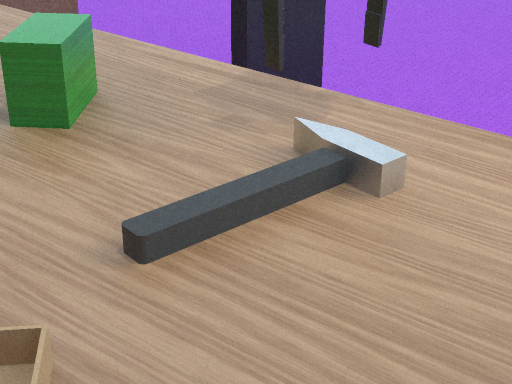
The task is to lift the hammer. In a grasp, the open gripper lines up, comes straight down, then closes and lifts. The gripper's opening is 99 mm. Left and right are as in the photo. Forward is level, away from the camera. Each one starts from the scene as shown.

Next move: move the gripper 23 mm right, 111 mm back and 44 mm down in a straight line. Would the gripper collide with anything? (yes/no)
yes

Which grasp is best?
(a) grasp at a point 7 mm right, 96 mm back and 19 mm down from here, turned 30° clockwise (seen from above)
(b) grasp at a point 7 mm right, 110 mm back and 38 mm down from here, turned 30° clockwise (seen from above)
(b)

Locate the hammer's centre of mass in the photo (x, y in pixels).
[340, 161]

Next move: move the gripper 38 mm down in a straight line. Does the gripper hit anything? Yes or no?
No

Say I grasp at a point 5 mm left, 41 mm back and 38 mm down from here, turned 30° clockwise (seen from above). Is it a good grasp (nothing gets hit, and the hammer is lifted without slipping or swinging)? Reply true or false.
false

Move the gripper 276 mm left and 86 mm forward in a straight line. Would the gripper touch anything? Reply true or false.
true
